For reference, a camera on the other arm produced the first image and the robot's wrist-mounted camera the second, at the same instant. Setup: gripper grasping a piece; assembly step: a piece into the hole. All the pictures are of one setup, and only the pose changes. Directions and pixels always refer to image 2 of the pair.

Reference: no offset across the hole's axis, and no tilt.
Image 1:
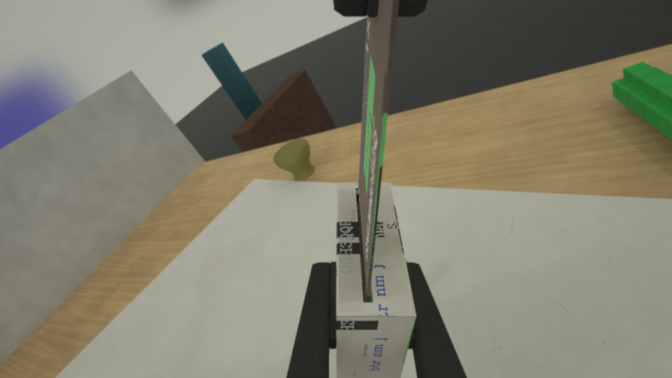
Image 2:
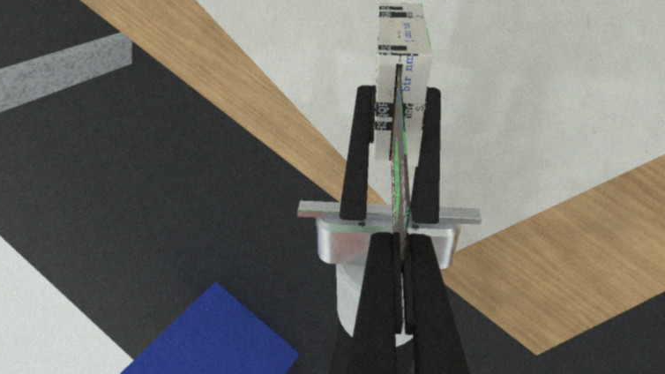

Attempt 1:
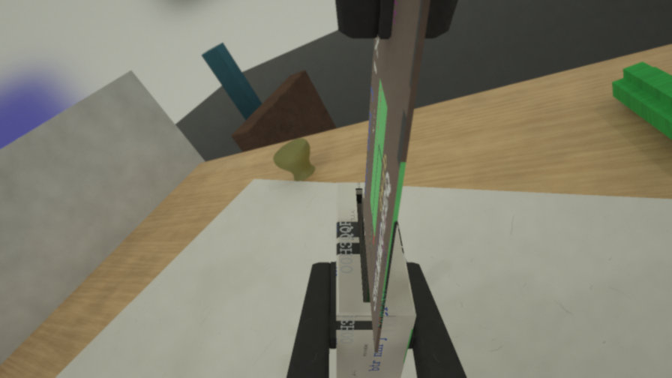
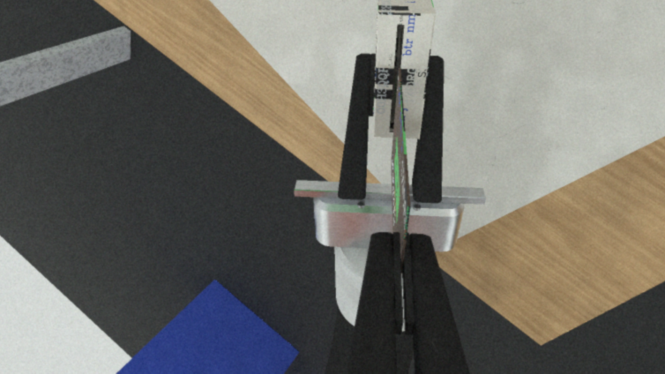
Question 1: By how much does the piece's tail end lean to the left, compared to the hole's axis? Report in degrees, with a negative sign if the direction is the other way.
0
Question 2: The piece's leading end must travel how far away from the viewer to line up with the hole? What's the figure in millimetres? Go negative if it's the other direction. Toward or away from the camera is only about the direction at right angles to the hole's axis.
-17.9
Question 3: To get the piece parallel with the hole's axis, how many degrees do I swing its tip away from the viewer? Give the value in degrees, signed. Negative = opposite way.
0
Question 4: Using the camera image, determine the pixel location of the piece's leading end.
[395, 118]
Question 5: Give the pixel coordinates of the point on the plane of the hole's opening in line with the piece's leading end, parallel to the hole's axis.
[395, 115]
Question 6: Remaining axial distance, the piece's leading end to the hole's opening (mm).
2.1 mm

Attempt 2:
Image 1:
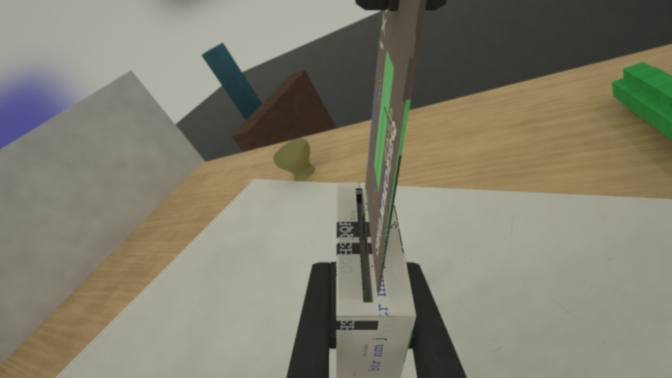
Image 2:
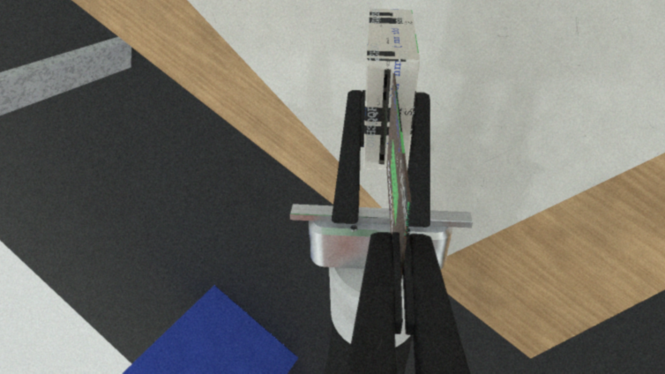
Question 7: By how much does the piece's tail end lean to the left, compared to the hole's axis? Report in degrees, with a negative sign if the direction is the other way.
-2
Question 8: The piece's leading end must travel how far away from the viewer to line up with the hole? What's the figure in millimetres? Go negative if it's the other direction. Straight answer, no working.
-0.3
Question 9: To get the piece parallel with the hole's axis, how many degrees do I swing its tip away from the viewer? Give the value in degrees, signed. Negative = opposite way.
-2
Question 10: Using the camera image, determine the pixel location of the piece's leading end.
[390, 123]
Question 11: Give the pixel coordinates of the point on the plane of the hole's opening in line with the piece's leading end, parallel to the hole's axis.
[390, 121]
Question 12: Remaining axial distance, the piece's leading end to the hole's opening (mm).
2.4 mm

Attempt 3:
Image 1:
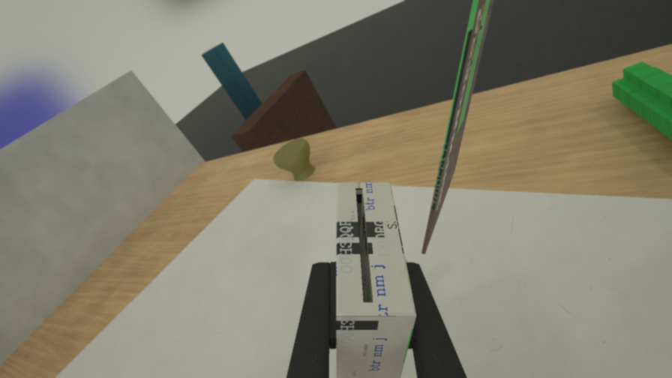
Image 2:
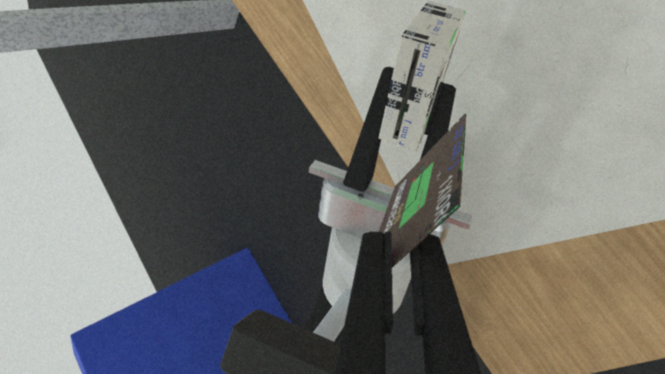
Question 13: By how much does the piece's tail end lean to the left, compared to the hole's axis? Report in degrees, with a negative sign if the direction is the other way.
-2
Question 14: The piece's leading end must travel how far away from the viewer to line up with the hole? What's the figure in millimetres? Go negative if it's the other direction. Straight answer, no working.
-8.7
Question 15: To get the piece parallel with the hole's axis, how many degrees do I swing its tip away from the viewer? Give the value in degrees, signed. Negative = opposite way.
-12
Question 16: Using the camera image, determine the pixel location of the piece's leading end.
[428, 152]
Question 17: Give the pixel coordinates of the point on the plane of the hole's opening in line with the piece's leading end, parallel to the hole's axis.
[438, 127]
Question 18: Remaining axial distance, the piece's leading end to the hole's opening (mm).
25.6 mm

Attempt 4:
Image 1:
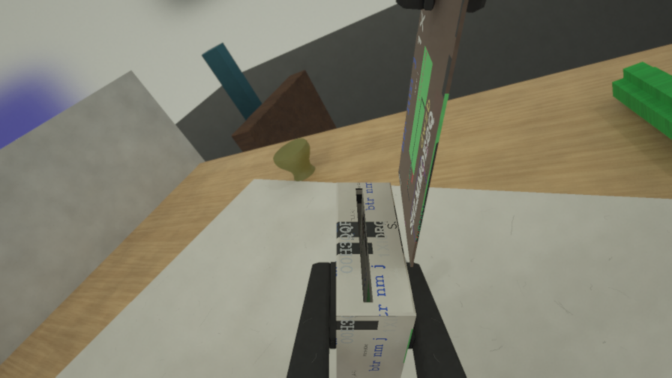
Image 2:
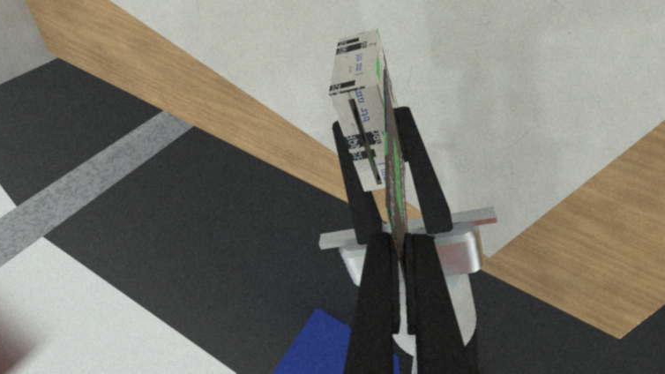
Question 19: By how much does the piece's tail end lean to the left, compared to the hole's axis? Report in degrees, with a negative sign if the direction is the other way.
0
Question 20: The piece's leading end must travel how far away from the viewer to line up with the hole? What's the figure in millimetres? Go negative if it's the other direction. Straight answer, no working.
16.1
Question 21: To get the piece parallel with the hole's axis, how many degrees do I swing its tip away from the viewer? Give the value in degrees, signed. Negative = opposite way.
0
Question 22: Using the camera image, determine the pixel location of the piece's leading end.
[393, 118]
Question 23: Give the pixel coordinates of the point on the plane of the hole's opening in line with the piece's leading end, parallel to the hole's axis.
[393, 118]
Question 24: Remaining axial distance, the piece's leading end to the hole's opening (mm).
0.1 mm
